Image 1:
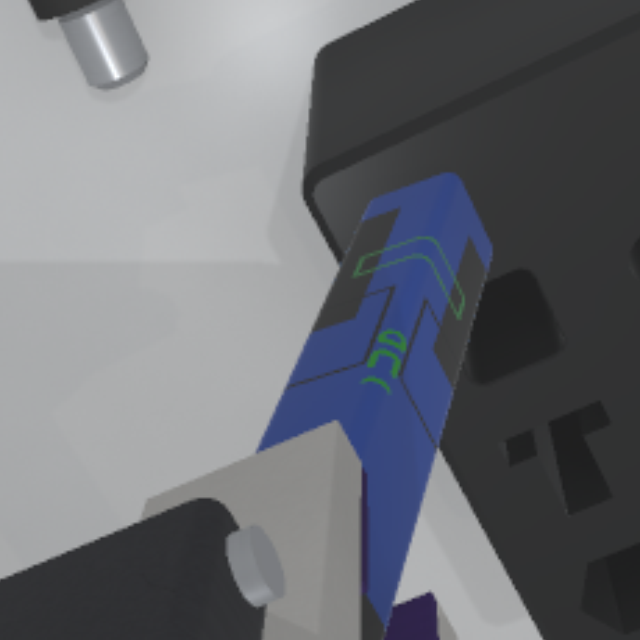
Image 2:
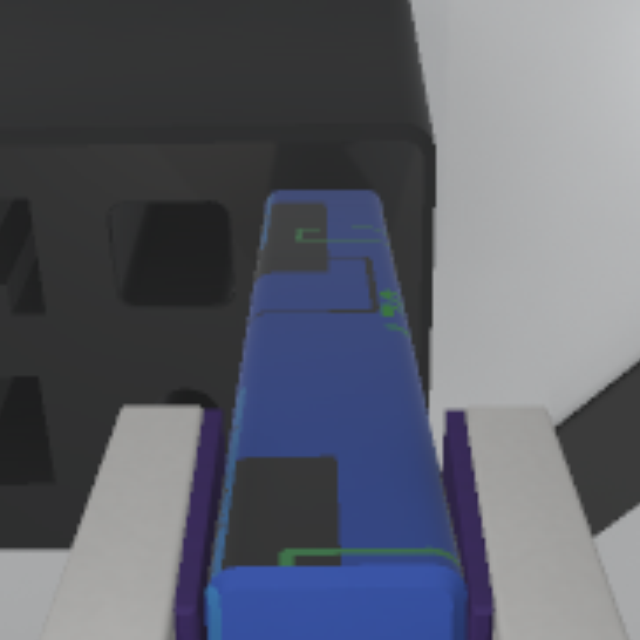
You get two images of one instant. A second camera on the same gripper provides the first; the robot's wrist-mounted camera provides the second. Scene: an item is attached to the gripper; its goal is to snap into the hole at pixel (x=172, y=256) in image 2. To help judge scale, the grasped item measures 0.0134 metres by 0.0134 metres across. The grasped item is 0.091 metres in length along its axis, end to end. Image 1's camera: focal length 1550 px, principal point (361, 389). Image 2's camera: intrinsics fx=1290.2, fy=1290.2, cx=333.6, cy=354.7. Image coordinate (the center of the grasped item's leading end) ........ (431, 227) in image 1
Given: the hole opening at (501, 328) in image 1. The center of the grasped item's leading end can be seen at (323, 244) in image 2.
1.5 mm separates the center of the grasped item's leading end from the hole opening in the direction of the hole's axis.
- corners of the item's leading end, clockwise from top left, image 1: (372, 203), (453, 173), (489, 250), (409, 278)
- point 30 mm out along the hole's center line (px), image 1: (521, 437)
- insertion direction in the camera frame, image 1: [0.00, -0.47, 0.88]
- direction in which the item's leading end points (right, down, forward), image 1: [0.20, -0.52, 0.83]
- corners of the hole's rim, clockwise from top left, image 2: (108, 203), (227, 202), (233, 306), (120, 307)
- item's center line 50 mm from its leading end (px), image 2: (328, 399)
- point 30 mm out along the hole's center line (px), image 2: (140, 394)
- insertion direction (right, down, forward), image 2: [0.00, -0.53, 0.85]
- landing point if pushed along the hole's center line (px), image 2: (323, 238)
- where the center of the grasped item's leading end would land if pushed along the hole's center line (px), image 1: (430, 222)

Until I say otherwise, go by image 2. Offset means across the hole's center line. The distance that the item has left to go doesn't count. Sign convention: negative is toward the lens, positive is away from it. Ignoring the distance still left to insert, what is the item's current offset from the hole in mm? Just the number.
-5.0

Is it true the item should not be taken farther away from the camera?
No

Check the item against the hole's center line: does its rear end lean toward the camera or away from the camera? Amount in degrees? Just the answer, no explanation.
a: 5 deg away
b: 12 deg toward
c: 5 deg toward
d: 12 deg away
b

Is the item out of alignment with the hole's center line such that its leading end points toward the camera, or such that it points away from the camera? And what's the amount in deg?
away, 12 deg

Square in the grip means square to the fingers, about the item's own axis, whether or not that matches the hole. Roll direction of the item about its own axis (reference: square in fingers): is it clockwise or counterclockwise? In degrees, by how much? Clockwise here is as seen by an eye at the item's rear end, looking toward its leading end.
0 deg

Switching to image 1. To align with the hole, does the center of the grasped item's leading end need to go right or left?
right

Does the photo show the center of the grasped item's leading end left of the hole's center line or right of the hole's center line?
left
